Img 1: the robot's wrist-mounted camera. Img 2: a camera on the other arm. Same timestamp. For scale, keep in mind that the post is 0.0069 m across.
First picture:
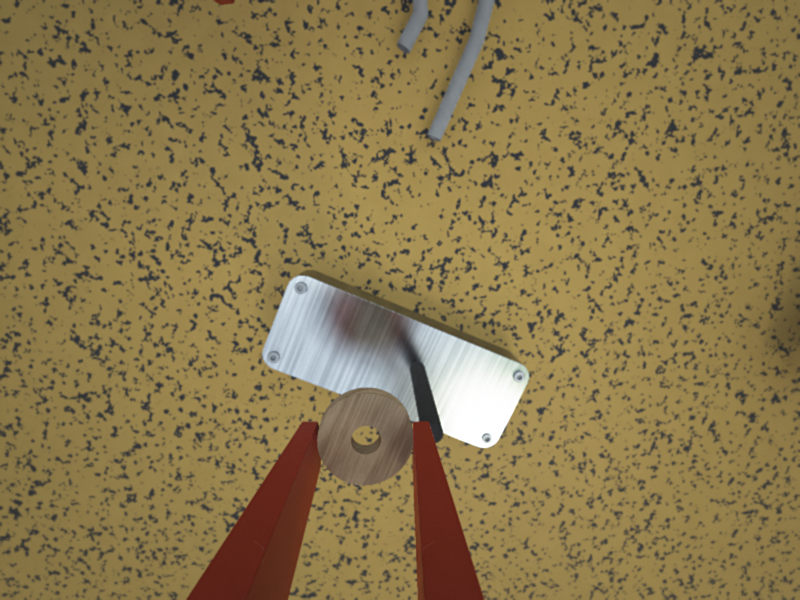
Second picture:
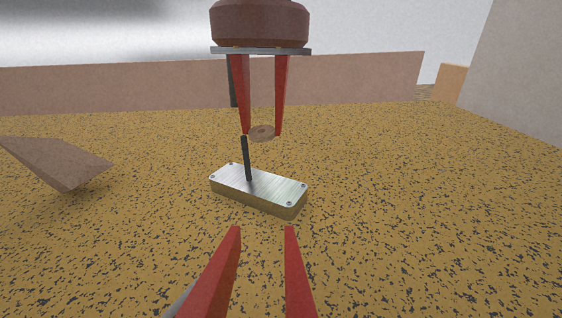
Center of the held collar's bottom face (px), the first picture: [365, 431]
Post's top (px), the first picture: [433, 435]
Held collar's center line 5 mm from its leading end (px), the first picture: [366, 439]
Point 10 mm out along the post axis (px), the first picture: [437, 454]
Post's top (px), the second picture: [243, 135]
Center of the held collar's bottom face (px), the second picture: [262, 135]
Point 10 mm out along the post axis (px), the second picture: [242, 126]
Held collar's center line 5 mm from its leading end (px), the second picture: [261, 131]
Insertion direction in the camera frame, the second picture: [0.03, 0.87, 0.49]
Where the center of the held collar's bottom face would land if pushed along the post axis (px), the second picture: [262, 137]
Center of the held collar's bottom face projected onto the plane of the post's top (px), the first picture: [365, 428]
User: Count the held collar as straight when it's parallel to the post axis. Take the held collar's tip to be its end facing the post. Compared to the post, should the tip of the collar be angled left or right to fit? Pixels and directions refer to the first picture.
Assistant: Right.
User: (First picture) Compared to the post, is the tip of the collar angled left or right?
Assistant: Left.
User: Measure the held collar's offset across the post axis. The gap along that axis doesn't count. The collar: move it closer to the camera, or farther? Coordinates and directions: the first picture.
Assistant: Farther
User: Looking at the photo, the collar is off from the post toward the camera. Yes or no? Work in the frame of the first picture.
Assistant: Yes
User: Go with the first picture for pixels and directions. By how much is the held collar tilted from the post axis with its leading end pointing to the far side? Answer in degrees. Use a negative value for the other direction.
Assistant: 5
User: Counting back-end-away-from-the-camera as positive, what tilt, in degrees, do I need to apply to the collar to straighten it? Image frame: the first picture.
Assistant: 5 degrees
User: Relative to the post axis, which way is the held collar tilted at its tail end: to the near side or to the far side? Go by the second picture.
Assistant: Near side
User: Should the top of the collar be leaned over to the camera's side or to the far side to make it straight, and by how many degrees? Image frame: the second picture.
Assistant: To the far side, 4 degrees.
